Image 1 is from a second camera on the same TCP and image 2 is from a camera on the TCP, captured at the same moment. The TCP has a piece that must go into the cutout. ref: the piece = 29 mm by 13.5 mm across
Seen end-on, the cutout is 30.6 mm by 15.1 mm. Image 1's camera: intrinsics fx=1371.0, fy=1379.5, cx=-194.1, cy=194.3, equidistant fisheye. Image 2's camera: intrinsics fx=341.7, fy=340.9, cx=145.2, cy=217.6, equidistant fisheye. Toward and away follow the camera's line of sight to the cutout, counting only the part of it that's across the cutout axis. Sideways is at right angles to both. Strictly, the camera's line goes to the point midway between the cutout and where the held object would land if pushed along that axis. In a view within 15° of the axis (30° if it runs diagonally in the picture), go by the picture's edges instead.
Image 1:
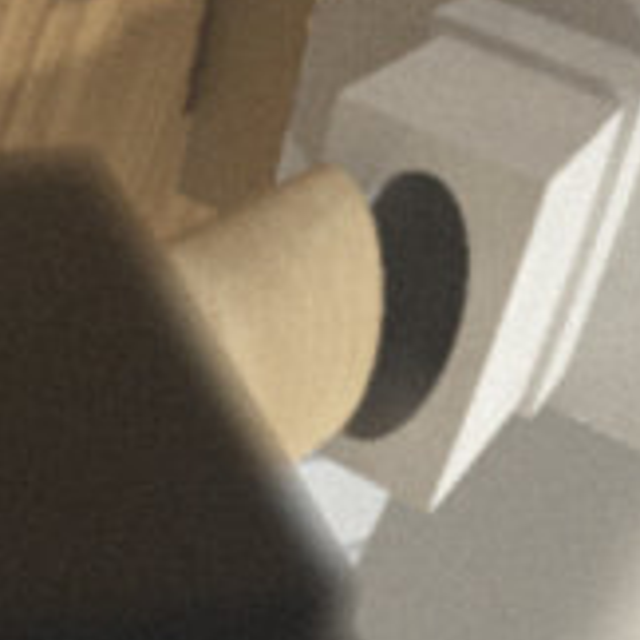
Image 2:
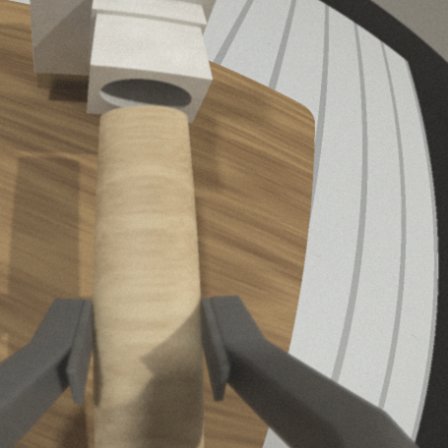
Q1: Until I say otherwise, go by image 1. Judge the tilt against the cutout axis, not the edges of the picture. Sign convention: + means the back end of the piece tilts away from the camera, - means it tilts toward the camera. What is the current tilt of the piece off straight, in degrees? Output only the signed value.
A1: +2
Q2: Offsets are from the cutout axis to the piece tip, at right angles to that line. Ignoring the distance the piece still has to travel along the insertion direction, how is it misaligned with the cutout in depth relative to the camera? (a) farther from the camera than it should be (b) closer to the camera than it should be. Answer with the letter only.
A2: a
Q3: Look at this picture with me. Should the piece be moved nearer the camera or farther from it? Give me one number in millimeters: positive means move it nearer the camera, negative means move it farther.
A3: +2.6 mm
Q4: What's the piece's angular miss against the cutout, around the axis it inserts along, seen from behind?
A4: 11 degrees counterclockwise
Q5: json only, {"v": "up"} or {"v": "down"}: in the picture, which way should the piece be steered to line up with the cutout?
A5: {"v": "down"}
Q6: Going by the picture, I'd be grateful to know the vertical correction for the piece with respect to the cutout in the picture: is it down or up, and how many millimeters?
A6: Down, 4.8 mm
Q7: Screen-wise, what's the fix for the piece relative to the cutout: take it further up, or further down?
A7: Take it further down on the screen.
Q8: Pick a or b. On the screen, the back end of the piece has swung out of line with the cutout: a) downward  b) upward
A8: b
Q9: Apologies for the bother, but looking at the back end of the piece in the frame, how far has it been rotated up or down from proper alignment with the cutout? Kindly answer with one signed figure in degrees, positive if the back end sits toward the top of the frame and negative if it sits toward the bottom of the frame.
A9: +3°
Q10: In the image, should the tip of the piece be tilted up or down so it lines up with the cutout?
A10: up
